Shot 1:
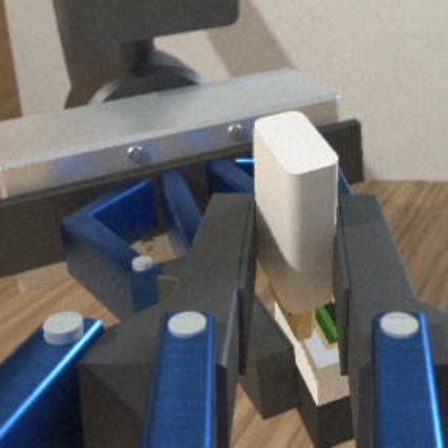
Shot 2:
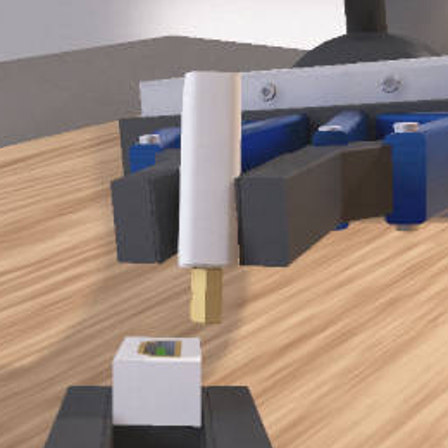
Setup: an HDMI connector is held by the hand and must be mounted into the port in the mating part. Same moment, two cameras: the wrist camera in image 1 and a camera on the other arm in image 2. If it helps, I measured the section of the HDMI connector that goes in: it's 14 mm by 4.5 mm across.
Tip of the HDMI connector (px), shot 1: [293, 311]
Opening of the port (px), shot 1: [326, 314]
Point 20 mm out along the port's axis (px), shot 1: [328, 234]
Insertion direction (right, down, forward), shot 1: [0.00, 0.90, 0.43]
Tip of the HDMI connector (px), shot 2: [204, 320]
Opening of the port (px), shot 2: [160, 348]
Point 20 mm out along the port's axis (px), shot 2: [161, 229]
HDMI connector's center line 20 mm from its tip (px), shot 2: [207, 202]
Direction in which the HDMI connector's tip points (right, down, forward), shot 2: [-0.03, 1.00, -0.02]
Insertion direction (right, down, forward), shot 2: [-0.01, 1.00, 0.04]
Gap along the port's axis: 5 mm
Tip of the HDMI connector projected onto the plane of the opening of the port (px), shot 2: [204, 347]
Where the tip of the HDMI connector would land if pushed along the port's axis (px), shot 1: [293, 329]
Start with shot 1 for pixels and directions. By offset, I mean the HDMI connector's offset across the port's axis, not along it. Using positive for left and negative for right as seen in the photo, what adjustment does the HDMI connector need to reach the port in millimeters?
-6 mm
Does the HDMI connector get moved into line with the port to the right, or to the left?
right
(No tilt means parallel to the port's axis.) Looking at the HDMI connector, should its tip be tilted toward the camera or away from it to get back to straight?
toward
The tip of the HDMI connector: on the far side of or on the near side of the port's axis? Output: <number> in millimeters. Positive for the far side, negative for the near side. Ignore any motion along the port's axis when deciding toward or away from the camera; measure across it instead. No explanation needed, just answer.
-4
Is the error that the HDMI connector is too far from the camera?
No
